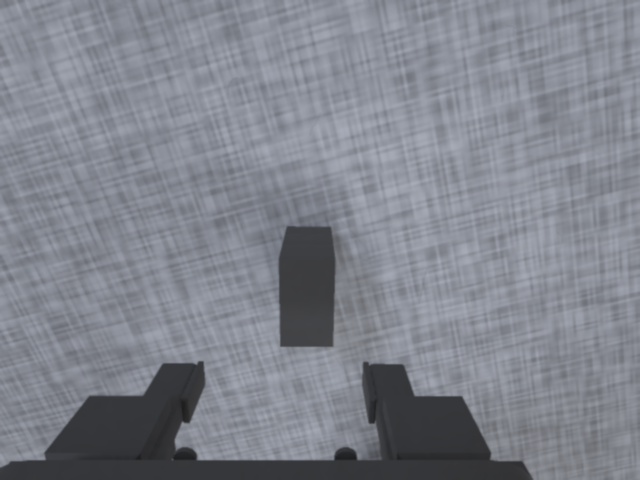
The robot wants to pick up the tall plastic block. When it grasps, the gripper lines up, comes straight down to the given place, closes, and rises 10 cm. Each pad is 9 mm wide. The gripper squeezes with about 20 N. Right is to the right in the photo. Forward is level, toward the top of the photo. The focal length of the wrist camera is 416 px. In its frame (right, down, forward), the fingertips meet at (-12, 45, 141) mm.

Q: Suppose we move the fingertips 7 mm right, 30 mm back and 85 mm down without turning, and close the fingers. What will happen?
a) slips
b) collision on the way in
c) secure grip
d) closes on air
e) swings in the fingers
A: c

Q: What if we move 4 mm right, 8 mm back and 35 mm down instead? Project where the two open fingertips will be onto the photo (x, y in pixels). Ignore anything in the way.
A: (236, 337) and (361, 338)

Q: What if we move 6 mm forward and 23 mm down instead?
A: (218, 323) and (356, 324)

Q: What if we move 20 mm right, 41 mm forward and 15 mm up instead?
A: (253, 275) and (446, 276)
